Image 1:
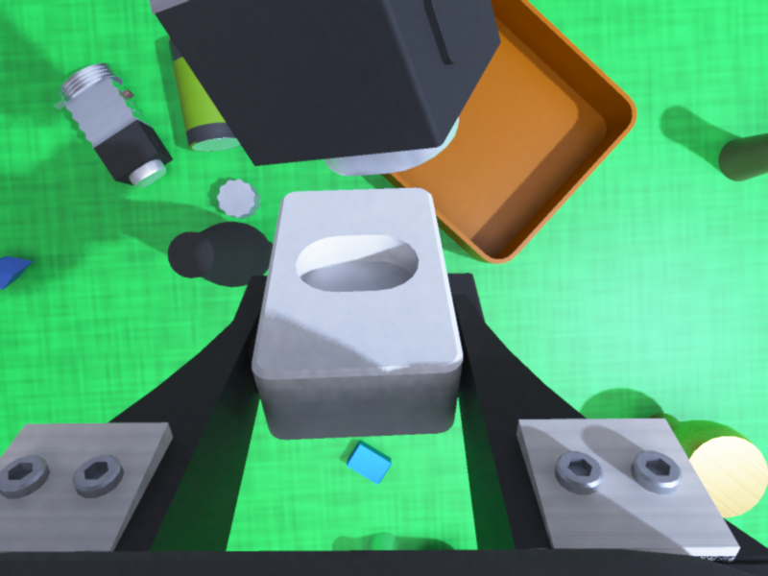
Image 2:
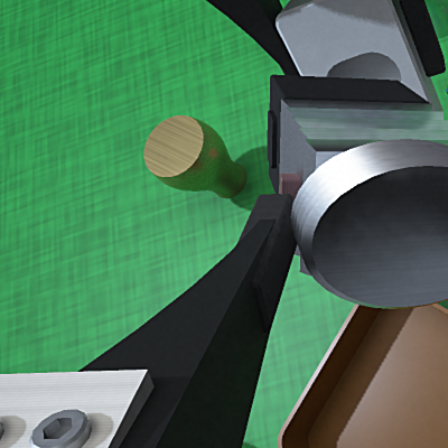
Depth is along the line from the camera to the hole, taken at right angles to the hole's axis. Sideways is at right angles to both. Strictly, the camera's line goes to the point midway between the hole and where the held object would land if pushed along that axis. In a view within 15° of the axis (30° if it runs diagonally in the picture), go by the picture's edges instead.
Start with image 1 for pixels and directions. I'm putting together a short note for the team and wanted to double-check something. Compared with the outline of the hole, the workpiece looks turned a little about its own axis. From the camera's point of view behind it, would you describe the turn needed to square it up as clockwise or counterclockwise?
Counterclockwise
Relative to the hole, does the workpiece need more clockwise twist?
No.
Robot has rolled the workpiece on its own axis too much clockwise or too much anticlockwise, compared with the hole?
clockwise
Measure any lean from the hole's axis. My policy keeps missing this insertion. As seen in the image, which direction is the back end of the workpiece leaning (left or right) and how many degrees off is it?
Left, 22 degrees
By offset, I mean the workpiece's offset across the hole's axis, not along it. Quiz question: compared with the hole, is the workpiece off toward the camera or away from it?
Toward it
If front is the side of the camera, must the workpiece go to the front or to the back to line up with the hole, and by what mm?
To the back, 1.2 mm.
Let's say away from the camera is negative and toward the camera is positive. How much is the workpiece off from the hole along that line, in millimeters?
+1.2 mm
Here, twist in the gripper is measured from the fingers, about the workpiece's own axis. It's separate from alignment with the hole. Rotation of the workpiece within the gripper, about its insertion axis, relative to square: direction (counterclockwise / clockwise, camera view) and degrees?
clockwise, 9°
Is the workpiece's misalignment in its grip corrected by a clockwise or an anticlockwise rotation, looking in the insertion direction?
Anticlockwise
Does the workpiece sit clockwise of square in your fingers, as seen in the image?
Yes
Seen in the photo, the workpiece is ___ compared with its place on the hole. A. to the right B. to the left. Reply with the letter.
A
